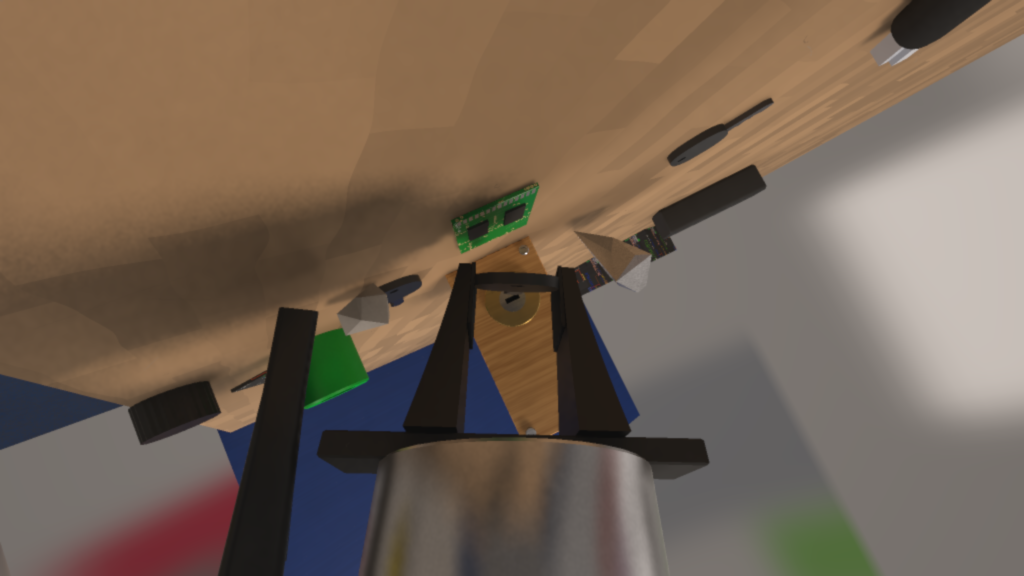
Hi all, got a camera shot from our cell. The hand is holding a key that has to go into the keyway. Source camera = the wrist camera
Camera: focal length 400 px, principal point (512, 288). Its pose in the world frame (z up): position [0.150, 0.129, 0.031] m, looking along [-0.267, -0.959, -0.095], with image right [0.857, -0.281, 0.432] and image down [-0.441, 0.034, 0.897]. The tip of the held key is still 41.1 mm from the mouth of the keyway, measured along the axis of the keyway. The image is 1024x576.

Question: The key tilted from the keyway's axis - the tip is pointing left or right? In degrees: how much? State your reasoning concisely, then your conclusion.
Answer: Tip at (511, 291)
30 mm back along its center line: (516, 283)
If it were straight, that would be at (512, 282)
The difference has a component of 3.7 px right
At about 3.22 px/mm, that's 3.7 / 3.22 = 1.1 mm
Its tail end leans asin(1.1 / 30) = 2° that way, so its tip points left
=> Left, 2 deg

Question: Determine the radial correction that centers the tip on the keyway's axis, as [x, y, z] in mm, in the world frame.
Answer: [0.7, -0.2, -0.4]

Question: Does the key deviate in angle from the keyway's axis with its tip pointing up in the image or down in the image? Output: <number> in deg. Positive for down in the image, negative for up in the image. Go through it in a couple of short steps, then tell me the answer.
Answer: Tip at (511, 291)
30 mm back along its center line: (516, 283)
If it were straight, that would be at (512, 282)
The difference has a component of 1.2 px down in the image
At about 3.2 px/mm, that's 1.2 / 3.2 = 0.4 mm
Its tail end leans asin(0.4 / 30) = 1° that way, so its tip points up in the image
=> -1

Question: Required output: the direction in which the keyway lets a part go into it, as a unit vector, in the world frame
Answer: [-0.32, -0.95, 0.00]

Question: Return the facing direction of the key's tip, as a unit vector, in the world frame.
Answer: [-0.35, -0.94, -0.03]

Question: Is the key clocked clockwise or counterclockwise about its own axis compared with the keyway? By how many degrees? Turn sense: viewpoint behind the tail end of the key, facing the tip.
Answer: Clockwise, 28 deg

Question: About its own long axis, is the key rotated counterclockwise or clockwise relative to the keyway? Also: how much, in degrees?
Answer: Clockwise, 28 deg
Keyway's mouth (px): (512, 298)
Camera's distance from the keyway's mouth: 19.5 cm
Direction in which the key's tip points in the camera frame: [-0.04, 0.09, 0.99]
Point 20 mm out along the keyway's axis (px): (512, 294)
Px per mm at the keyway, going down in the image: 2.0
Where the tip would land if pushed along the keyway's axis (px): (511, 300)
